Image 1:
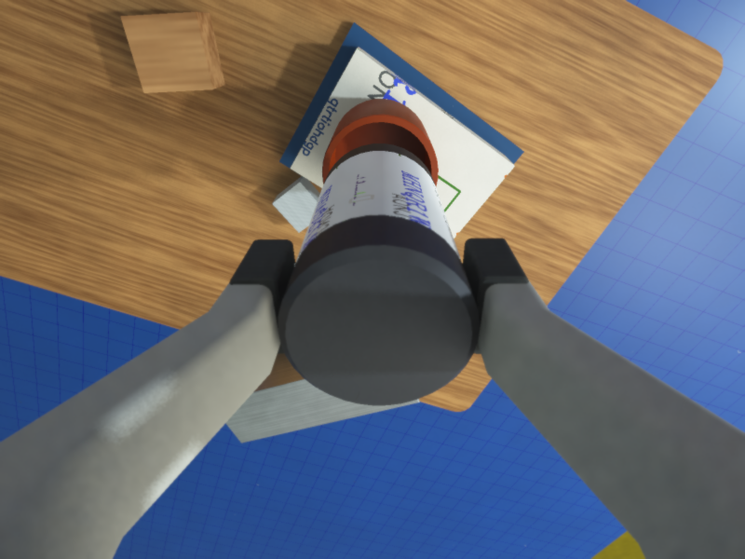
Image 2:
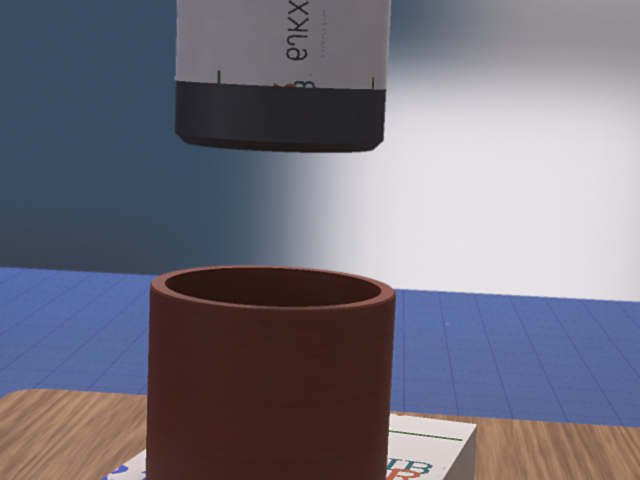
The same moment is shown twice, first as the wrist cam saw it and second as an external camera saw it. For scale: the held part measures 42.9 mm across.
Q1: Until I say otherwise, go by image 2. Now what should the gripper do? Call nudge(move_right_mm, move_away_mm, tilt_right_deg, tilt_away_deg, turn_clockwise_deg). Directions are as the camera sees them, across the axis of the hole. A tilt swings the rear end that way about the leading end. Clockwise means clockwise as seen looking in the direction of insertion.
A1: nudge(-0.1, 0.3, 0, 0, 0)
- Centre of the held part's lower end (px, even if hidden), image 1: [379, 199]
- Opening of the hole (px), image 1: [380, 176]
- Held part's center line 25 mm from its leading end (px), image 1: [379, 226]
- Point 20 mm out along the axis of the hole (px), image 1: [379, 191]
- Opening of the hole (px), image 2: [273, 285]
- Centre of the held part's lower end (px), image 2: [279, 145]
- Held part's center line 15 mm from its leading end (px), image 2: [281, 71]
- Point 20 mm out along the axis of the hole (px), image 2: [277, 190]
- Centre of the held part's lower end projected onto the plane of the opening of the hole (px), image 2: [273, 285]
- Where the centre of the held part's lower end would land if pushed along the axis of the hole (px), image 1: [379, 176]
